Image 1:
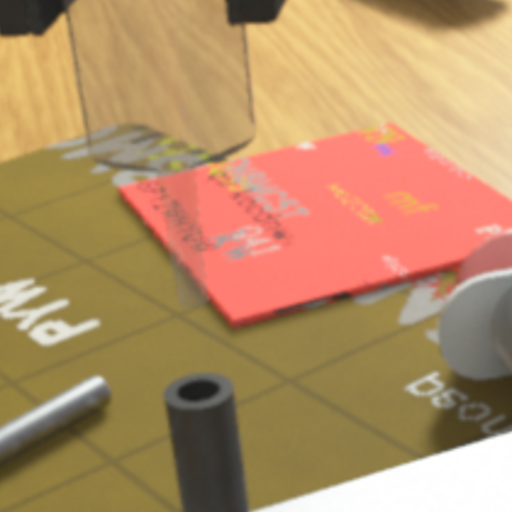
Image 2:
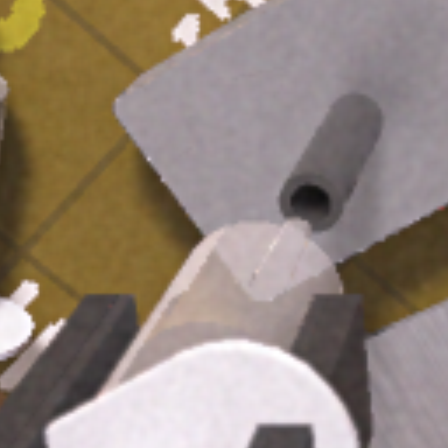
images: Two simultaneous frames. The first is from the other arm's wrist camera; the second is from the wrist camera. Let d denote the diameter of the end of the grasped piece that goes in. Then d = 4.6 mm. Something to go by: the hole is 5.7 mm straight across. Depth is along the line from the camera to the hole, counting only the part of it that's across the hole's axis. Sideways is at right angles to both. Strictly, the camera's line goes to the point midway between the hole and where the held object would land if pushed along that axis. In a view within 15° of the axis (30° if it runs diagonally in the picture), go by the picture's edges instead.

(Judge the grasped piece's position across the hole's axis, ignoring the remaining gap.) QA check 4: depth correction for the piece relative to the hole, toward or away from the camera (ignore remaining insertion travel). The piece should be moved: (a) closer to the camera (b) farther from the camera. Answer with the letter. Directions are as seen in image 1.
a
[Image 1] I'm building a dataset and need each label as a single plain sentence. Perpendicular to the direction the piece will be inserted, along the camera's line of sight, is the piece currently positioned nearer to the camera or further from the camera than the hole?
It is positioned further from the camera.
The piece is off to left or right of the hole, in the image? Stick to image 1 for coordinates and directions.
Right
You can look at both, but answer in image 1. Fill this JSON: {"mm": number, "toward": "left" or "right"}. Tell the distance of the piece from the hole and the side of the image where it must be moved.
{"mm": 0.9, "toward": "left"}
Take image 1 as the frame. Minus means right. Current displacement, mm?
-0.9 mm
